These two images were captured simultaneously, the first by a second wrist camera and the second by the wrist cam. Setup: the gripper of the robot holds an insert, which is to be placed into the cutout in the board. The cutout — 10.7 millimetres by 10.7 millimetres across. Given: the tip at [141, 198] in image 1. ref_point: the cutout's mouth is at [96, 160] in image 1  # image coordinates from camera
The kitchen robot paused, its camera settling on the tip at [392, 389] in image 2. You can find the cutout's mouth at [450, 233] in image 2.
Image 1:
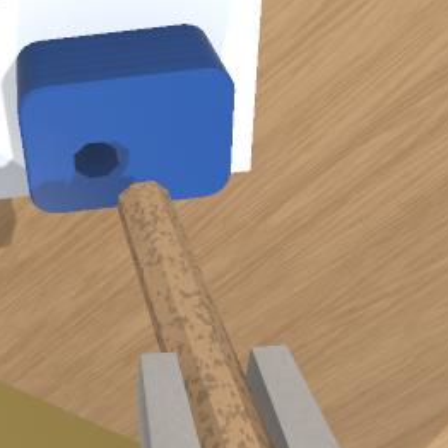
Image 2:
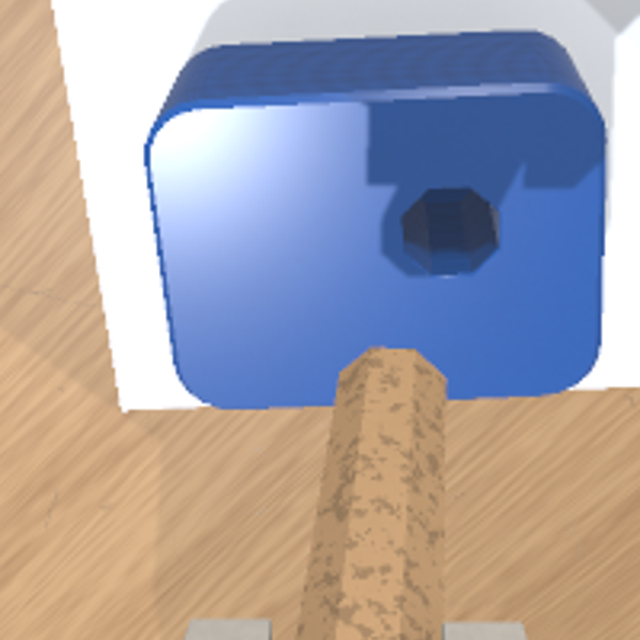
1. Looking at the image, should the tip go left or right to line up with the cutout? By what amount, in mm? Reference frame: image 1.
7.9 mm left

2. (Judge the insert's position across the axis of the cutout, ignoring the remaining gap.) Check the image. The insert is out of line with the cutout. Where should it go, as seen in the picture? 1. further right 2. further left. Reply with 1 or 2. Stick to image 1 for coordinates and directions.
2

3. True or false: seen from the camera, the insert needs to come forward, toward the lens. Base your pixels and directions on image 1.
False

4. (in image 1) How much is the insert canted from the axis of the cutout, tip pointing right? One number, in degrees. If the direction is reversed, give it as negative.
-4

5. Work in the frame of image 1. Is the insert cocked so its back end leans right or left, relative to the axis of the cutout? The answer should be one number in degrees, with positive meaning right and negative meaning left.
4

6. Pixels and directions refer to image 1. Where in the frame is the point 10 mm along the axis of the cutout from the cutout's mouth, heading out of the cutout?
[102, 191]

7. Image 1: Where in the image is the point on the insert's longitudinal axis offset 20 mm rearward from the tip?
[172, 282]

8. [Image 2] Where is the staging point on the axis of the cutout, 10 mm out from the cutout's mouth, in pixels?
[456, 276]

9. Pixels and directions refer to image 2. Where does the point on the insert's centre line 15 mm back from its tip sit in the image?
[383, 490]

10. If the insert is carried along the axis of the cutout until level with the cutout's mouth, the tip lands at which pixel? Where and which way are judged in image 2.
[390, 289]

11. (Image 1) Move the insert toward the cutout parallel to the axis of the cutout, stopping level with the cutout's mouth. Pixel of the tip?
[124, 135]

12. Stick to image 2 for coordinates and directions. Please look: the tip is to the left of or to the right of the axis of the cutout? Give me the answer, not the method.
Left

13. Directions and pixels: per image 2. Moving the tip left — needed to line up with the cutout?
No
